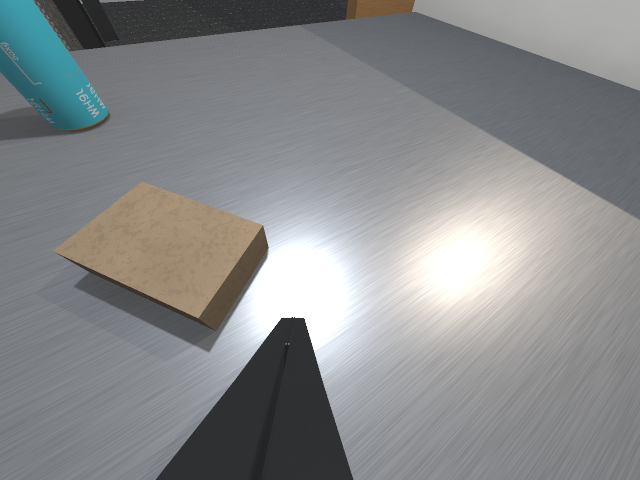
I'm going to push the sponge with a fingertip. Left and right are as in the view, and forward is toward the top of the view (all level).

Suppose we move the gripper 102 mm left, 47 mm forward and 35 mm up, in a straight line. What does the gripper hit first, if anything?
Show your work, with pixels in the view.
Path of the gripper's tip: (292, 331) to (105, 222)
Height above the table: 6 mm to 42 mm
After 37 mm, a finger hits the sponge at (224, 283).
Answer: The sponge

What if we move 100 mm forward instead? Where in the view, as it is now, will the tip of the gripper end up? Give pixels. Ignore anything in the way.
(301, 203)
